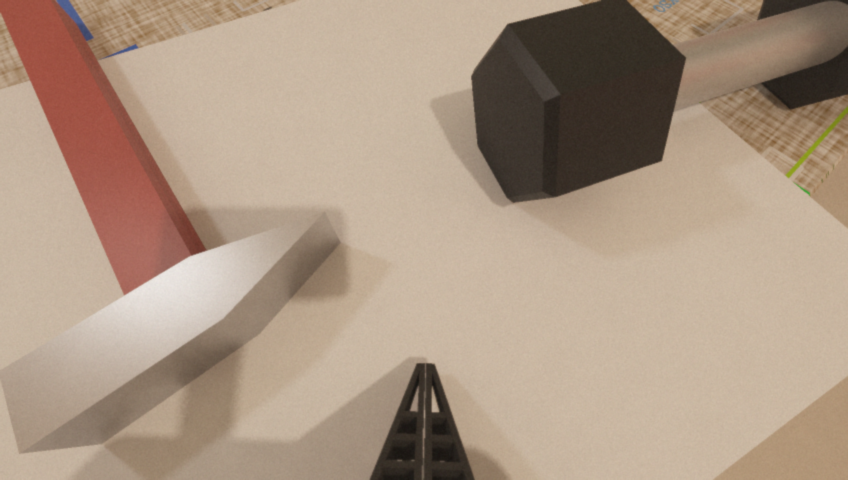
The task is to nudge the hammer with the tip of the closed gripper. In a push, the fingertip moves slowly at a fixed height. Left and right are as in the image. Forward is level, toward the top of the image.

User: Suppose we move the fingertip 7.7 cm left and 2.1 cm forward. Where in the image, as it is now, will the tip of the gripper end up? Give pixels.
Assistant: [202, 305]

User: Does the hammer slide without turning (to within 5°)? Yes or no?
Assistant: Yes

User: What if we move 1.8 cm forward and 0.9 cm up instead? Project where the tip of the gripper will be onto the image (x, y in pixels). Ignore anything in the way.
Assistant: [425, 305]

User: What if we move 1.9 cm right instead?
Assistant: [483, 368]
